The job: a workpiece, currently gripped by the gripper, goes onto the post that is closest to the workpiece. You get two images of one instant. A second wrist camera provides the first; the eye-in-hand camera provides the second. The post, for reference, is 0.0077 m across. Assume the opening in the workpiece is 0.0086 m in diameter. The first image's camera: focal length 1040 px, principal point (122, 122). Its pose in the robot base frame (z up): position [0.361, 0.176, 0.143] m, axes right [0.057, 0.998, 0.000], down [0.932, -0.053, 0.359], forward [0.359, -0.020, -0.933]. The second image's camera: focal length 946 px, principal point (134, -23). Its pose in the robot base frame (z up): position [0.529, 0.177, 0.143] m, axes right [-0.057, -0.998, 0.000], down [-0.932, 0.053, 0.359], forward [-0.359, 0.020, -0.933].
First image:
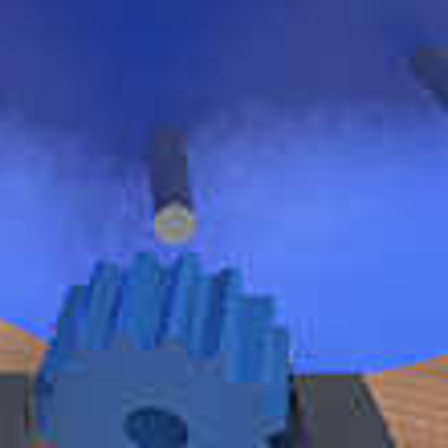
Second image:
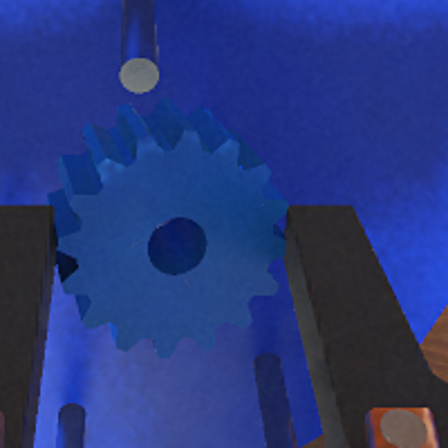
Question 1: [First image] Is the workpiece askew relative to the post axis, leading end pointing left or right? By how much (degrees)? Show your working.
Leading end at (174, 342)
10 mm back along its center line: (163, 395)
If it were straight, that would be at (177, 384)
The difference has a component of 15.6 px left
At about 7.54 px/mm, that's 15.6 / 7.54 = 2.1 mm
Its rear end leans asin(2.1 / 10) = 12° that way, so its leading end points right
Final answer: 12 deg right
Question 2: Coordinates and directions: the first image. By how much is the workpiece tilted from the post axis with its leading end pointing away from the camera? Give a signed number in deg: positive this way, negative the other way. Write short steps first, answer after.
Leading end at (174, 342)
10 mm back along its center line: (163, 395)
If it were straight, that would be at (177, 384)
The difference has a component of 11.5 px farther from the camera
At about 6.34 px/mm, that's 11.5 / 6.34 = 1.8 mm
Its rear end leans asin(1.8 / 10) = 10° that way, so its leading end points closer to the camera
Final answer: -10
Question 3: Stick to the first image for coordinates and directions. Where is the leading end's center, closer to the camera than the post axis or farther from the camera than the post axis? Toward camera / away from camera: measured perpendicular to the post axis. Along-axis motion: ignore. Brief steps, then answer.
The first image: leading end at (174, 342), post at (174, 224)
The second image: leading end at (153, 202), post at (139, 75)
Let g be the gap along the axis, d the offset away from the first image's camera, and s the offset to the right in the first image
s ≈ -1.9 mm
In the first image it looks 16.4 mm out along the axis: 0.45 g + 0.89 d + 0.01 s = 16.4
In the second image it looks 19.8 mm out along the axis: 0.45 g - 0.89 d + 0.08 s = 19.8
Solving: g = 40.4 mm, d = -2.0 mm
Final answer: Closer
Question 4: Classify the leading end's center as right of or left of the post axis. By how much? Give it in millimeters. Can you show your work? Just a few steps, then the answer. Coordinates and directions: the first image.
Leading end at (174, 342), post at (174, 224)
Gap along the axis ≈ 40.2 mm
Pushed straight on, it lands at (163, 216)
Its miss has a component of 10.5 px left
Scale that way ≈ 5.64 px/mm
Offset = 10.5 / 5.64 = 1.9 mm
Final answer: 1.9 mm left
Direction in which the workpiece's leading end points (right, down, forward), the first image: [0.19, -0.53, 0.83]
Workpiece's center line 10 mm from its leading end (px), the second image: (167, 228)
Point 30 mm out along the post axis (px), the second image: (140, 157)
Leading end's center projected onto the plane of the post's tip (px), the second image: (149, 83)
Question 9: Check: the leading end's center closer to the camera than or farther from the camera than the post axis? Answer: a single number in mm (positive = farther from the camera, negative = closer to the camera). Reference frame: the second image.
+1.8
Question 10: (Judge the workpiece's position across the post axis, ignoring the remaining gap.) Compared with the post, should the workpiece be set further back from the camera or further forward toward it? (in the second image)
Further forward
